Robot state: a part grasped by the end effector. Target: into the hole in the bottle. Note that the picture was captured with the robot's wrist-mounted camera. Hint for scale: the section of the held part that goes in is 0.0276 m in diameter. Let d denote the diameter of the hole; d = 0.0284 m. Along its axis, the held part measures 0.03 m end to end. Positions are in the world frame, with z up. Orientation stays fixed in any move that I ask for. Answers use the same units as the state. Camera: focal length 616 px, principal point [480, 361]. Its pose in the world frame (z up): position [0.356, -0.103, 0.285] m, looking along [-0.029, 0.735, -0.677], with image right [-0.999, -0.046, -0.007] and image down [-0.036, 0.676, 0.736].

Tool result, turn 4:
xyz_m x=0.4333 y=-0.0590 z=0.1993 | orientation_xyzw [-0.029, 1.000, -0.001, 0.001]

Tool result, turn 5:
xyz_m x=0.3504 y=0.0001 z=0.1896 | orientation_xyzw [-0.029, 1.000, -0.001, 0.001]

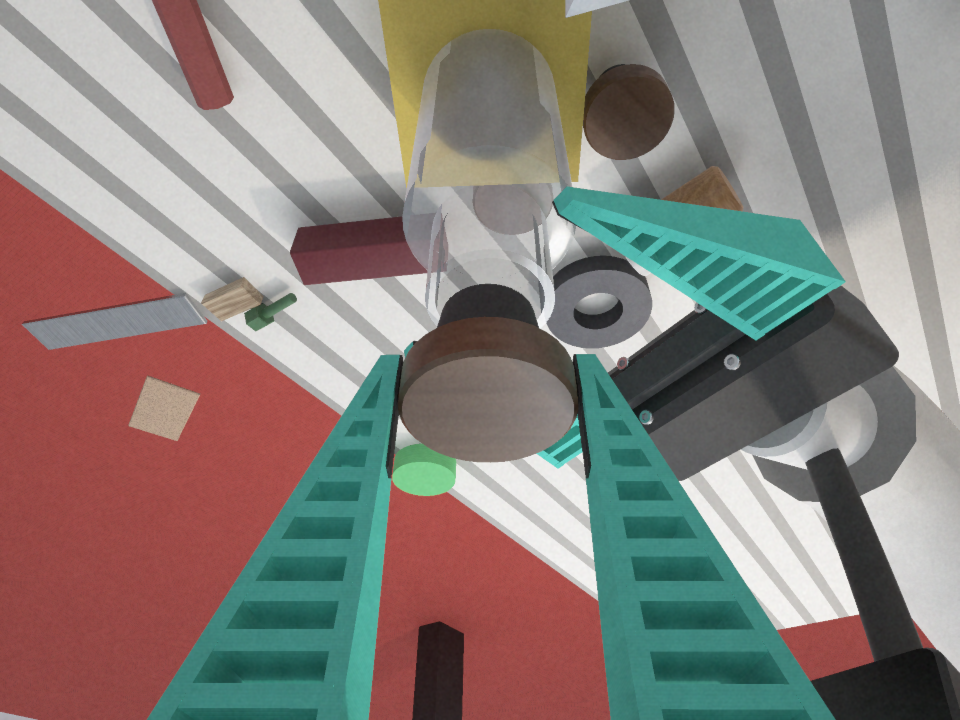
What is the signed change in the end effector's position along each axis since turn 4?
x=-0.0829 y=0.0591 z=-0.0097
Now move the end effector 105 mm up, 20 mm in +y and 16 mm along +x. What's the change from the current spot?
x=0.0160 y=0.0200 z=0.1050
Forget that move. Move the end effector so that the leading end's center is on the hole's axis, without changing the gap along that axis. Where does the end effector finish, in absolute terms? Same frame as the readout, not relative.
x=0.3498 y=0.0023 z=0.1896
